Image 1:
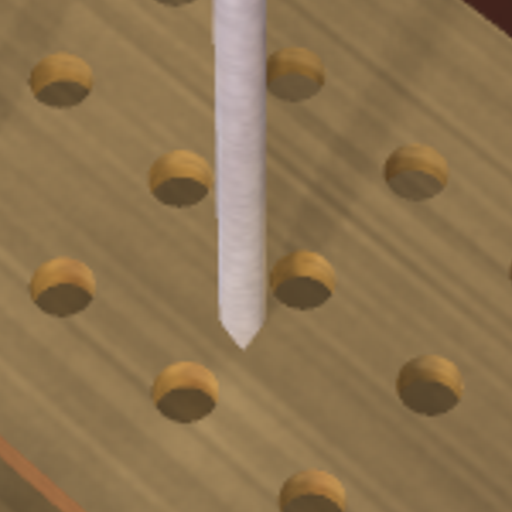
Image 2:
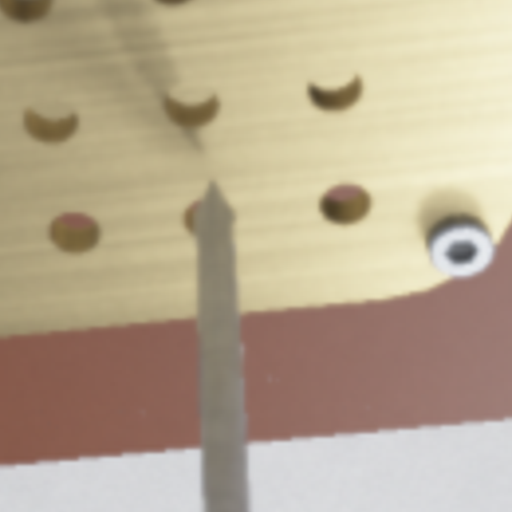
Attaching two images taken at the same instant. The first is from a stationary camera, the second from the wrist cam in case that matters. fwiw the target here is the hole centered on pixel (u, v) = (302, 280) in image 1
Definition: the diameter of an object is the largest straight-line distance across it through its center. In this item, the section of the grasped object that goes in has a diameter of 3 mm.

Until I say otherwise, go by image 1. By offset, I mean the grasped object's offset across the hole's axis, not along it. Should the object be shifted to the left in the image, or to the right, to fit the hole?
It should be shifted to the right.
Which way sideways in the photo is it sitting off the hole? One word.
left
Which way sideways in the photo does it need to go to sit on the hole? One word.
right
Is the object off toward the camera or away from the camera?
toward the camera
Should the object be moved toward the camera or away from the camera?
away from the camera
